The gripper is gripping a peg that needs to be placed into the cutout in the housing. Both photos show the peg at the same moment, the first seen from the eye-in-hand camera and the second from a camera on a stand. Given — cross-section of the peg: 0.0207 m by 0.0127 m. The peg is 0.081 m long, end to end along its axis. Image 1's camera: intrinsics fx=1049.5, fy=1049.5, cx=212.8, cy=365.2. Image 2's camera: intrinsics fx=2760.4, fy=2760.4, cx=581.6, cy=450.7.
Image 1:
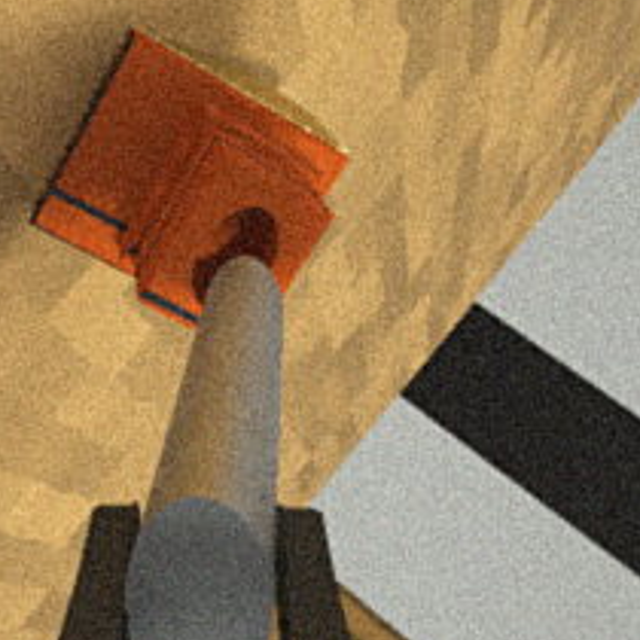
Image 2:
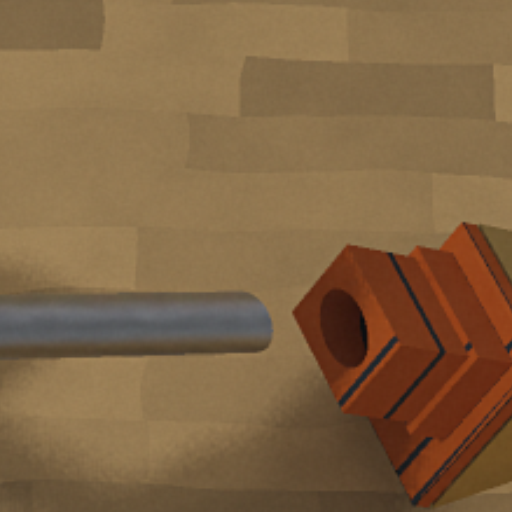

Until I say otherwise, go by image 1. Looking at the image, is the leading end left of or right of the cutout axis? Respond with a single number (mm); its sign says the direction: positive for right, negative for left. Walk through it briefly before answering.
Leading end at (243, 320), cutout at (235, 259)
Gap along the axis ≈ 27.8 mm
Pushed straight in, it lands at (223, 260)
Its miss has a component of 11.3 px left
Scale that way ≈ 5.52 px/mm
Offset = 11.3 / 5.52 = 2.0 mm
Answer: -2.0
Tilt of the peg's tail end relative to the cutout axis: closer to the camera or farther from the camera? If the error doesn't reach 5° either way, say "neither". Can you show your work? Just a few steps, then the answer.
Leading end at (243, 320)
50 mm back along its center line: (222, 453)
If it were straight, that would be at (299, 489)
The difference has a component of 54.0 px closer to the camera
At about 7.49 px/mm, that's 54.0 / 7.49 = 7.2 mm
Its tail end leans asin(7.2 / 50) = 8° that way, so its leading end points farther from the camera
Answer: Closer
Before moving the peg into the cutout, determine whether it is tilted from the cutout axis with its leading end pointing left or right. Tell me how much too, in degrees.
Right, 8°
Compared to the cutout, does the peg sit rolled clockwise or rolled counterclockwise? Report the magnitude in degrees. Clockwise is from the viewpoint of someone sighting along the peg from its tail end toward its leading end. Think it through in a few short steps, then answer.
Across its leading end, its midline runs from (203, 319) to (283, 321)
Matched to the cutout, that would run from (209, 299) to (277, 340)
So it's rolled about 30° counterclockwise
Answer: Counterclockwise, 30°
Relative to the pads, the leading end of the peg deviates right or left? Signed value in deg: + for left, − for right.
-4
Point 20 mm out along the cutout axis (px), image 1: (250, 300)
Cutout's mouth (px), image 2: (343, 328)
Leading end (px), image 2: (248, 321)
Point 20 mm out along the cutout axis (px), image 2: (277, 317)
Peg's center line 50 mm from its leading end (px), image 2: (44, 326)
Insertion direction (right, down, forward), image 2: [0.68, 0.09, 0.73]
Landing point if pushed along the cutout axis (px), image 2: (341, 337)
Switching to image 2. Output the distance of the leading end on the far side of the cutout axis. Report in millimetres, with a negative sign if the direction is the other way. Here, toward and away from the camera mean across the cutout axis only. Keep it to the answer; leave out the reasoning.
0.3
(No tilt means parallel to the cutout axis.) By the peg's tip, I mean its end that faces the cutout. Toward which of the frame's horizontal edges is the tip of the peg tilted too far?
Toward the top edge
